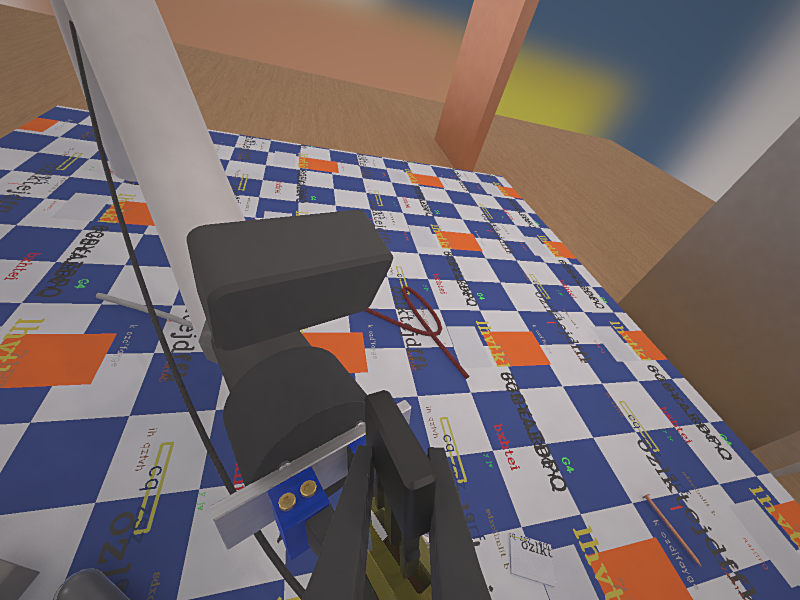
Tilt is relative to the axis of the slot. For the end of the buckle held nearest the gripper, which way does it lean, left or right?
right

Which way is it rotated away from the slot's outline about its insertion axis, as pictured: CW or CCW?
CW

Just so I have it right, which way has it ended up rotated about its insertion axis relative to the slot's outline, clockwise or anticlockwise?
Clockwise

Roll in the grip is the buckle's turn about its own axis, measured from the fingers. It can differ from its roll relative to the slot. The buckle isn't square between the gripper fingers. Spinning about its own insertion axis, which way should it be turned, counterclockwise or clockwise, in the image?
clockwise

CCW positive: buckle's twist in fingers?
+25°

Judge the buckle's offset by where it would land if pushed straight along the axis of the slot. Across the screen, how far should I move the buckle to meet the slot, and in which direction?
0.9 mm to the right

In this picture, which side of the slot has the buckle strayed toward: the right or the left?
It has strayed toward the left.

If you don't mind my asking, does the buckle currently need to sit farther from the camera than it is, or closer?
closer

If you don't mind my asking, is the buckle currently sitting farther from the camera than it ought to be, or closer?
farther

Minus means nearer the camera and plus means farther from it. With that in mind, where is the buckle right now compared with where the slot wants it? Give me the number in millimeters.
+1.7 mm

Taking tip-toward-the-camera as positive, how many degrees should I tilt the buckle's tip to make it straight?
4 degrees
